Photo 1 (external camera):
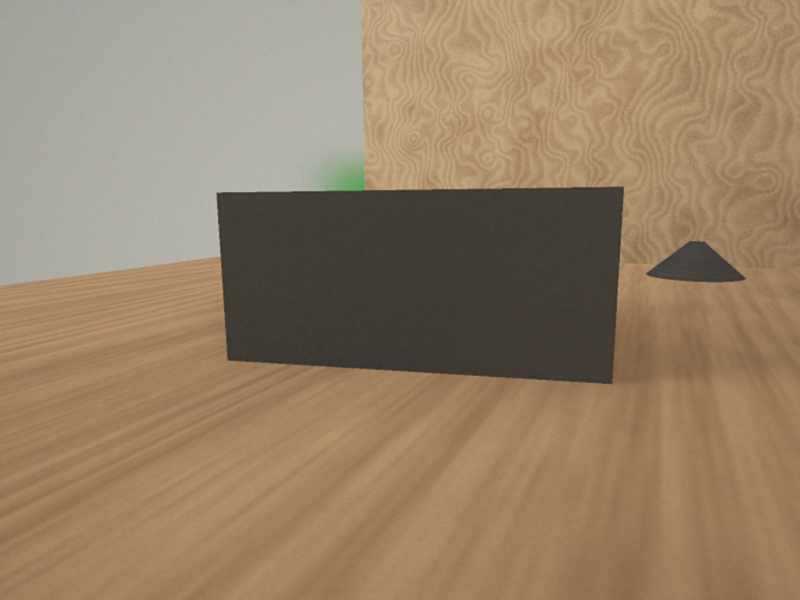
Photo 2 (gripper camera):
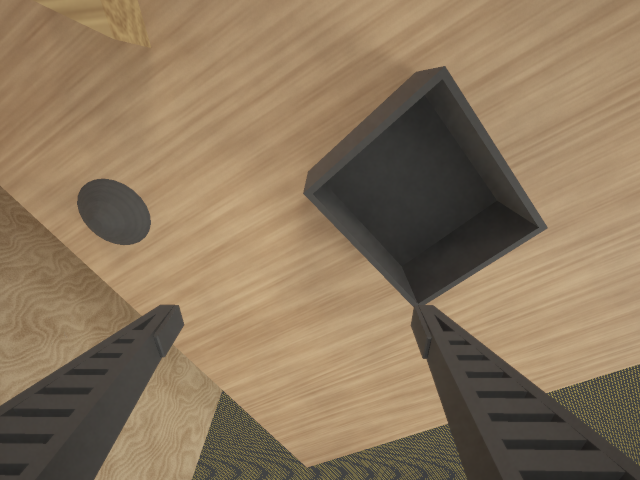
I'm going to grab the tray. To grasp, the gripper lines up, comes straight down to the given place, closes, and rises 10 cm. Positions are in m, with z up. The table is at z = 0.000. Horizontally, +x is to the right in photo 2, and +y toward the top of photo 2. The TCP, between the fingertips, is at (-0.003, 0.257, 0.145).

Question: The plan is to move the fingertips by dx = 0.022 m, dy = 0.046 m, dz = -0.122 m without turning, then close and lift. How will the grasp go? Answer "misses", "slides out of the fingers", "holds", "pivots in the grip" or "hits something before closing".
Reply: holds

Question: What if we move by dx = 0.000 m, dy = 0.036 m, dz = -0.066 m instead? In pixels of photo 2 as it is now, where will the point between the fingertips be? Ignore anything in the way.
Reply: (305, 161)

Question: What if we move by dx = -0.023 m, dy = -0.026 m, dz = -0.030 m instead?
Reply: (253, 314)
